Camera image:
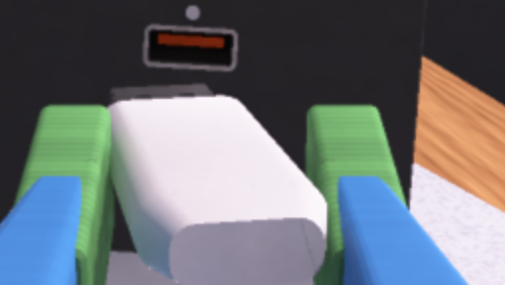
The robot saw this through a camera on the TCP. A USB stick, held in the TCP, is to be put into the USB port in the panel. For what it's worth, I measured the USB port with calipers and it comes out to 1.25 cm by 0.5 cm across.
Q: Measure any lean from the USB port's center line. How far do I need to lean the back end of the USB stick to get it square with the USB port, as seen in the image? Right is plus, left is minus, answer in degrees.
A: -10°
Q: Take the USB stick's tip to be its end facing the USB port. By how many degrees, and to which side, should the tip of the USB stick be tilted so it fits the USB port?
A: 10° to the right
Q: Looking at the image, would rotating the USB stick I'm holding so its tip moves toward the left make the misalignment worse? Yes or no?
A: Yes
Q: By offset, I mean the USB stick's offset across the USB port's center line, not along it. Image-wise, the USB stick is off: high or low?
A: Low
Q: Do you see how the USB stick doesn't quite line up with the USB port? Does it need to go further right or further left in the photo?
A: It needs to go further right.
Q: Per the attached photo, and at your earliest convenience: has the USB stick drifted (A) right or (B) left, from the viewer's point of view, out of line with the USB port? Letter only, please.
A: B
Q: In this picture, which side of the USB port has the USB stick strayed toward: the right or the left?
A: It has strayed toward the left.
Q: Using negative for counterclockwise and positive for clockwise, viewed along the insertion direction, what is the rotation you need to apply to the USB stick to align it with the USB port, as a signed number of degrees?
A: +4°
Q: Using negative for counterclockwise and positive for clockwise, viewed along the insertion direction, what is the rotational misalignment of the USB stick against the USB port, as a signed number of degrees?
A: -4°
